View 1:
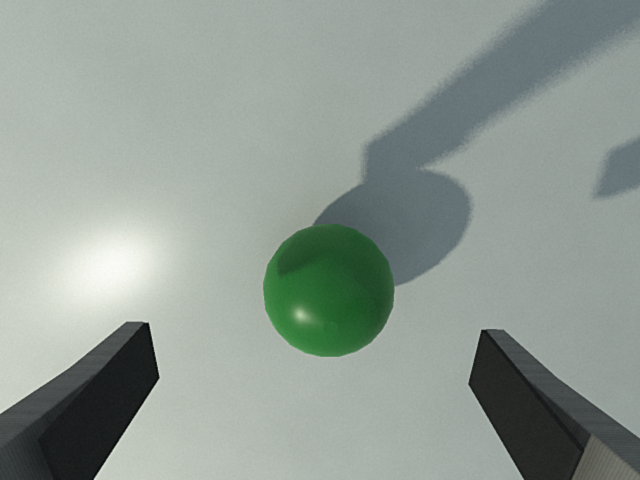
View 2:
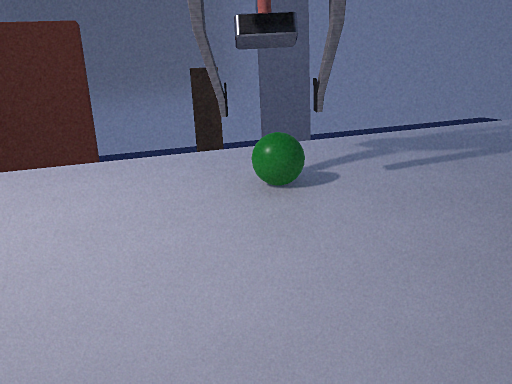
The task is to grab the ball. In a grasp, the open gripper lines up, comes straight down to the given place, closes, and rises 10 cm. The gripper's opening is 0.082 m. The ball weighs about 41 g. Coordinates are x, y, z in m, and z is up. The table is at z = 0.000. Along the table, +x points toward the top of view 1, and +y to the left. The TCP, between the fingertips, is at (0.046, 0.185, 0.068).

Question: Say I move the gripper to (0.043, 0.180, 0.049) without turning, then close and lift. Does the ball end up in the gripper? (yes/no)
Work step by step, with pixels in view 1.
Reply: Open fingertips: (202, 317) and (457, 323)
Their height above the table: 0.049 m
Way in: clear.
The fingers overlap it by 0.002 m from their tips.
They meet a corner or a slope.
That's too steep for friction to hold.
Answer: no

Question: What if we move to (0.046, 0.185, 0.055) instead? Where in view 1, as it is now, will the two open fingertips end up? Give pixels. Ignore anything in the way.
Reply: (177, 321) and (453, 327)
